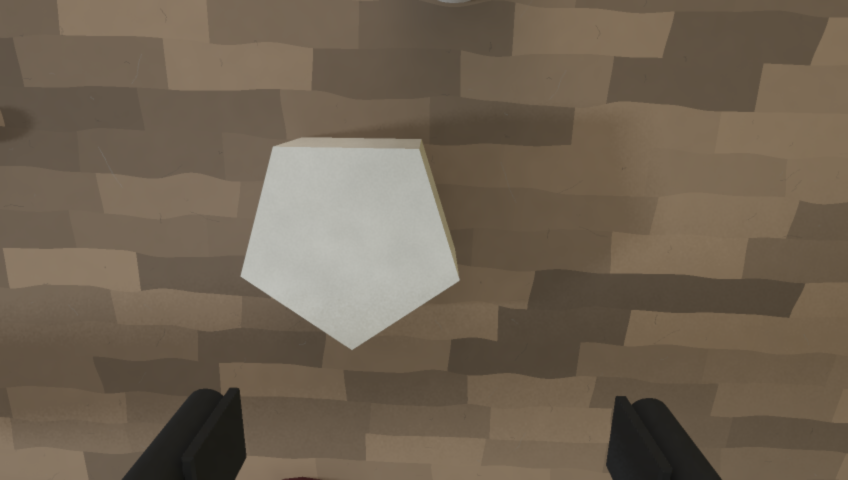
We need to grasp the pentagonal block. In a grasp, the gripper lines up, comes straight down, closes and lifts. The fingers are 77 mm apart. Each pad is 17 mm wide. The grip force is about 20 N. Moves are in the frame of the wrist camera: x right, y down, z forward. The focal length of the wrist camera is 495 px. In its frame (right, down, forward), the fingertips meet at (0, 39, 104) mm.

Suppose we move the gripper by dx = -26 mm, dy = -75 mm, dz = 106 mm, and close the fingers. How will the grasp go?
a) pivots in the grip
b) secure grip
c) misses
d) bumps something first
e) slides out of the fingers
b
